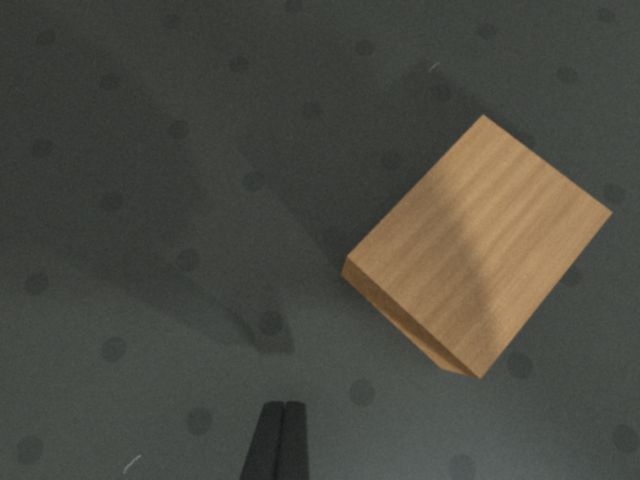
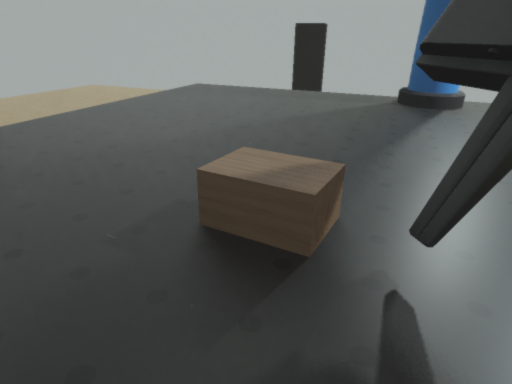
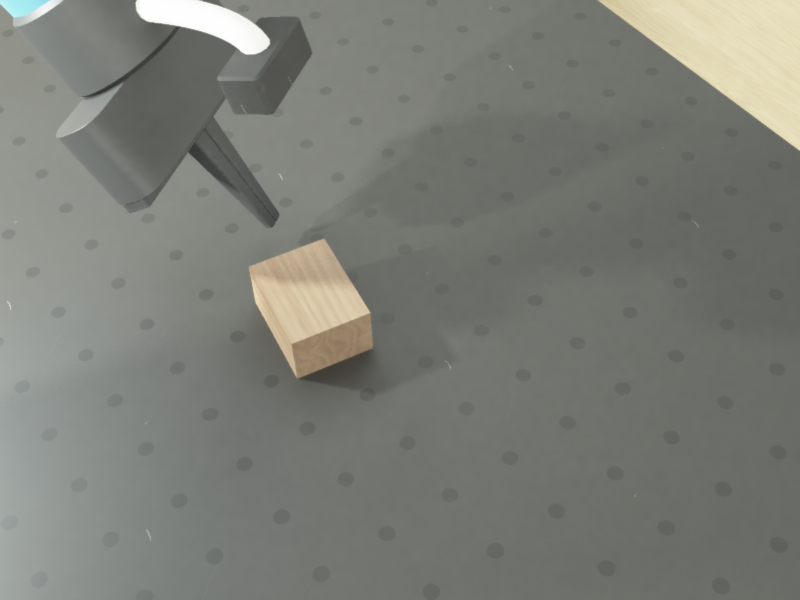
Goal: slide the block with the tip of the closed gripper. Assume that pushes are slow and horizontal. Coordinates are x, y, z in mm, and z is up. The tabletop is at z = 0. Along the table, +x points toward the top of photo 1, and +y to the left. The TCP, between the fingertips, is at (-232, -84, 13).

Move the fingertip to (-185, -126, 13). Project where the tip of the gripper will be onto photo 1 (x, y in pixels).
(421, 246)

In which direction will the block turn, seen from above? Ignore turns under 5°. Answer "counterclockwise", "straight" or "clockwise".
clockwise

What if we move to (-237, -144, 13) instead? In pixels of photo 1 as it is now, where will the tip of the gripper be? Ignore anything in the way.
(497, 424)
